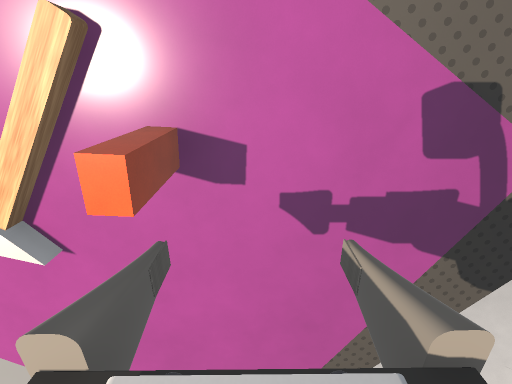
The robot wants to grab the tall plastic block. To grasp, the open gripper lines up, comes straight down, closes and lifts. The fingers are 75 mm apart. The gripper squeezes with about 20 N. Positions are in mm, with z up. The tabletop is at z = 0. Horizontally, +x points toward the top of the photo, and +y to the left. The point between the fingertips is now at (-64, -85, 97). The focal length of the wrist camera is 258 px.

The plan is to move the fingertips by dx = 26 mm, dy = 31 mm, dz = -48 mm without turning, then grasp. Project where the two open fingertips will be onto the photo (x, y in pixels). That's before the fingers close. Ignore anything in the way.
(134, 164) and (265, 163)

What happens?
A finger hits the tall plastic block on the way in.
